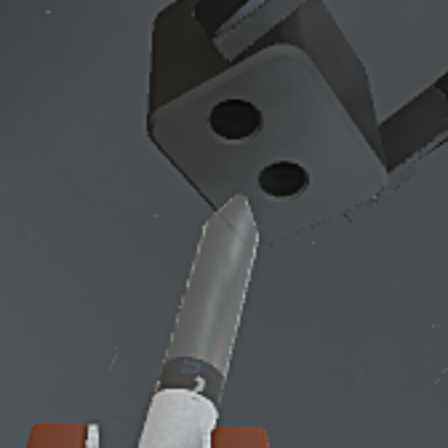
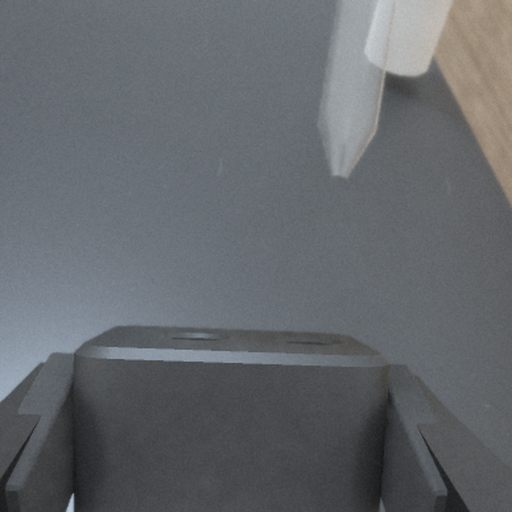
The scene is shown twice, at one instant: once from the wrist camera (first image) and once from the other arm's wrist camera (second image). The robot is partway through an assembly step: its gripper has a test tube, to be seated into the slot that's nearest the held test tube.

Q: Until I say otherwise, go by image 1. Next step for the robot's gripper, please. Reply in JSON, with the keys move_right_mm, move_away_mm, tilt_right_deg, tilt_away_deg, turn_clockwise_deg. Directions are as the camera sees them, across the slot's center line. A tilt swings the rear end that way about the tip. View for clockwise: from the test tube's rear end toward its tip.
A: {"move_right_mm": -0.6, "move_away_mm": 4.3, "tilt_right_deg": 12, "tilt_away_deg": 2, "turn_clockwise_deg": 0}
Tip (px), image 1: (240, 199)
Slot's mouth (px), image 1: (234, 122)
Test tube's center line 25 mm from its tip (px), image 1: (215, 292)
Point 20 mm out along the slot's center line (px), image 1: (236, 183)
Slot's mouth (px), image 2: (309, 340)
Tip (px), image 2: (338, 178)
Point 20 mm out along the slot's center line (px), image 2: (315, 232)
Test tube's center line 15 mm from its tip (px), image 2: (351, 96)
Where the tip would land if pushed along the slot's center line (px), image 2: (329, 343)
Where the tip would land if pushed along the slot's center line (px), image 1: (236, 106)
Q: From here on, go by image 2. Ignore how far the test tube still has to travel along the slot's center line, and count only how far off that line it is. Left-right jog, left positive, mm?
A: 3.8 mm
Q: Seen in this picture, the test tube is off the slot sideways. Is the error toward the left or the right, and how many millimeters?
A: Toward the right, 3.8 mm
